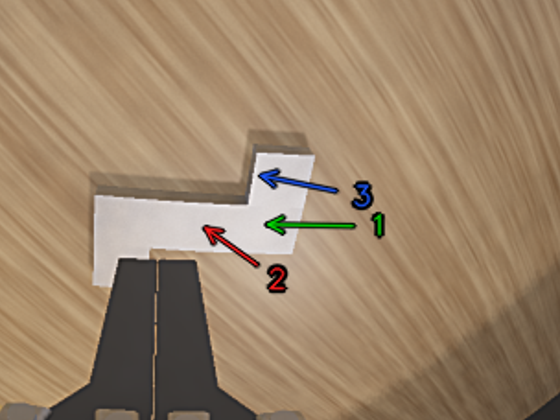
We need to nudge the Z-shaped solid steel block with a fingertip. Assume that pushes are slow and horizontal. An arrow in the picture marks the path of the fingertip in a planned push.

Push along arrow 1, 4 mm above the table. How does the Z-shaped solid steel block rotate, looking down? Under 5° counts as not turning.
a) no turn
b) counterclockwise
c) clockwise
a

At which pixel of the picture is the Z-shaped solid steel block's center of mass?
(197, 222)

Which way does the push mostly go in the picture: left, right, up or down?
left

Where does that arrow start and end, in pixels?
From (353, 226) to (268, 224)
